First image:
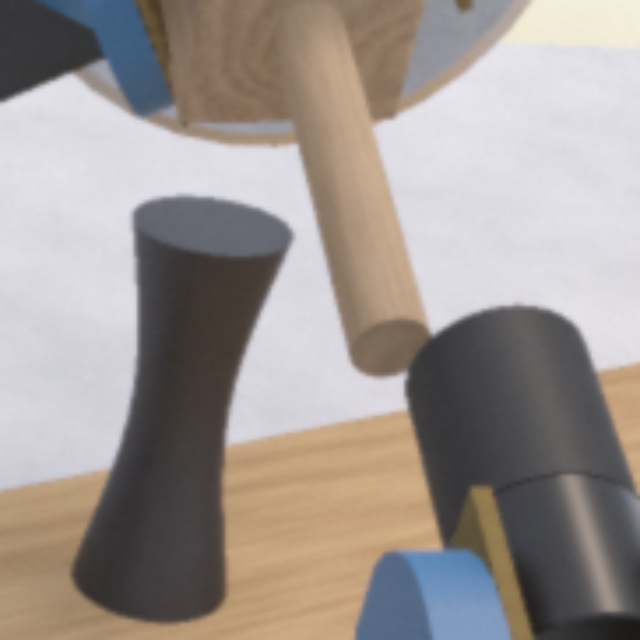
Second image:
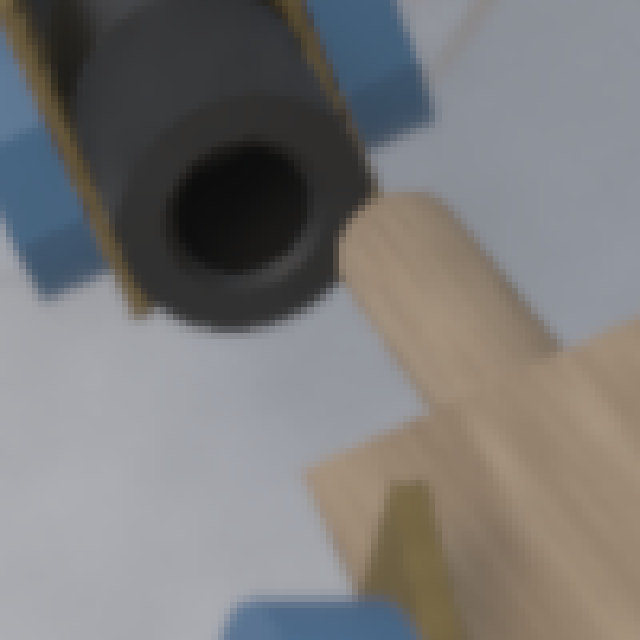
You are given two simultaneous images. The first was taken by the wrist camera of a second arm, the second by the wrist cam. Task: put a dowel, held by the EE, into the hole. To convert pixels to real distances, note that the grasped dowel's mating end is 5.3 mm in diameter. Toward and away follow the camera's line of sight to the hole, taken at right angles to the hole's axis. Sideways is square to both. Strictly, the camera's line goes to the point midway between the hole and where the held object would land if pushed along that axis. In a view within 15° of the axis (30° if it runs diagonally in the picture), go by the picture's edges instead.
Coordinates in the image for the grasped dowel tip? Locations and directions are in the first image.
(391, 348)
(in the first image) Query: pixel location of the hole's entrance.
(495, 374)
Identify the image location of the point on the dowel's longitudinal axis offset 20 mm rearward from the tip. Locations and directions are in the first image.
(337, 145)
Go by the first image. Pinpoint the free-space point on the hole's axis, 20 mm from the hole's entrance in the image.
(436, 176)
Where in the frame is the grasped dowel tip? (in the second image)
(401, 251)
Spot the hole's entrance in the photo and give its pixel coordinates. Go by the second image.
(244, 215)
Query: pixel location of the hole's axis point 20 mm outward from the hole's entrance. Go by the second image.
(338, 413)
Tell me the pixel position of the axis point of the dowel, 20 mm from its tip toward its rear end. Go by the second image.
(528, 424)
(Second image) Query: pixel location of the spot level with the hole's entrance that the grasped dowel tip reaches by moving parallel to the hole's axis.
(376, 207)
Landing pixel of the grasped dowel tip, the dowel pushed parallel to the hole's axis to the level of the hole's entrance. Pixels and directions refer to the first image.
(403, 401)
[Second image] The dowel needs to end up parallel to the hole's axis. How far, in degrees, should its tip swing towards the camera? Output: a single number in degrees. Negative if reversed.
+3
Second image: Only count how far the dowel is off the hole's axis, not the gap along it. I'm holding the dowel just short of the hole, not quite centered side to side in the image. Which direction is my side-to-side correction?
Leftward.
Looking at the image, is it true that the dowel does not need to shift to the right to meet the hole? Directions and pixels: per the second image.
Yes
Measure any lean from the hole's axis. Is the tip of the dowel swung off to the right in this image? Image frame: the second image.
No.
